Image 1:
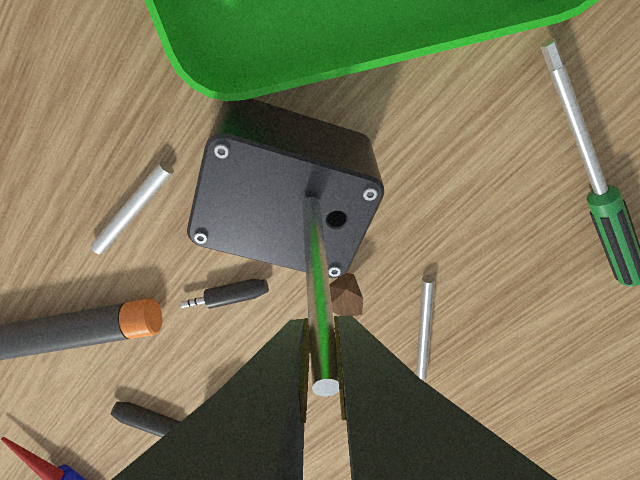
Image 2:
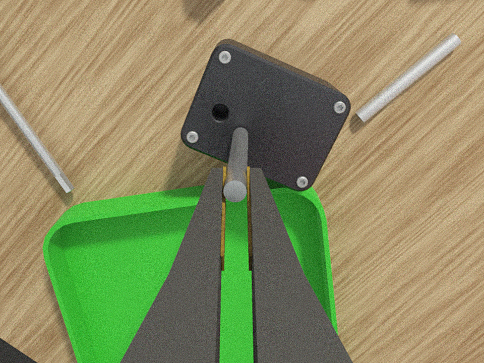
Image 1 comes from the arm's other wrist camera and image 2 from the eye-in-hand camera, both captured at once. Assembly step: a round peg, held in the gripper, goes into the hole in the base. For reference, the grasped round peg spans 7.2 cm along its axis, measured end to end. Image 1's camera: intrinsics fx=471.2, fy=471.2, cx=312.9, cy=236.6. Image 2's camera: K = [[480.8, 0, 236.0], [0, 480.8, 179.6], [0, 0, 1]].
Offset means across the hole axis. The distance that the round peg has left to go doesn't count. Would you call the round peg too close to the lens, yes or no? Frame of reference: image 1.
Yes
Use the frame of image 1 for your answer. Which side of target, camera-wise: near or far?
Near.
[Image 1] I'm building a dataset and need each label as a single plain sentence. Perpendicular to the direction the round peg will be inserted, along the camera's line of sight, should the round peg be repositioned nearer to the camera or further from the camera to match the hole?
It should be repositioned further from the camera.
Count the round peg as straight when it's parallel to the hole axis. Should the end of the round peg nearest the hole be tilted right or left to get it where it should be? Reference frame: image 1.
right
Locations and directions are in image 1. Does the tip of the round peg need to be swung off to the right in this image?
Yes.
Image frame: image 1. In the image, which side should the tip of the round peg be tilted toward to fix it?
Right
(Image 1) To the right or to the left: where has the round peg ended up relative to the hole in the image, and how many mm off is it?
To the left, 8.5 mm
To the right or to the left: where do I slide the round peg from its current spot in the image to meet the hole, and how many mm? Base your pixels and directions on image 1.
To the right, 8.5 mm
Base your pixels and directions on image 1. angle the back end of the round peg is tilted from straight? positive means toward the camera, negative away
-2°
